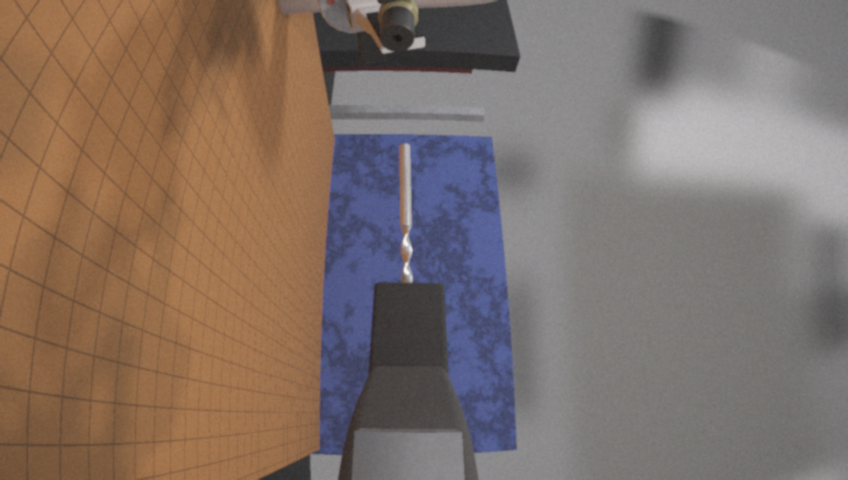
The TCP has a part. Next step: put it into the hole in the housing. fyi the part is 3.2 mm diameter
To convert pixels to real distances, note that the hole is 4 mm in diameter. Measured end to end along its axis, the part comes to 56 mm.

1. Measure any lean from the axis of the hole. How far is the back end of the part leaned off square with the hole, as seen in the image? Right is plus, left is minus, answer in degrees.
2°
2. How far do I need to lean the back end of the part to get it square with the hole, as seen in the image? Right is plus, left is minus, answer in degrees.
-2°
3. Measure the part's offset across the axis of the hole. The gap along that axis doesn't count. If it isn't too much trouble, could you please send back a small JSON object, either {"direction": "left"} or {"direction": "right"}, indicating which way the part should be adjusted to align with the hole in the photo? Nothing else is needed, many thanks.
{"direction": "left"}
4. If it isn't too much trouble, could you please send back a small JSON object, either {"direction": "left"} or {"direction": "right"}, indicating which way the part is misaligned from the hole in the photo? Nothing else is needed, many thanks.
{"direction": "right"}
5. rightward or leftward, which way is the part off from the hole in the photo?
rightward
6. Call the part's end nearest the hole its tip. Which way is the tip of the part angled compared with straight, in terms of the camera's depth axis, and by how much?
Toward the camera, 19°
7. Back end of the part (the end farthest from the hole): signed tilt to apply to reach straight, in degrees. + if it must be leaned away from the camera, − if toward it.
-19°
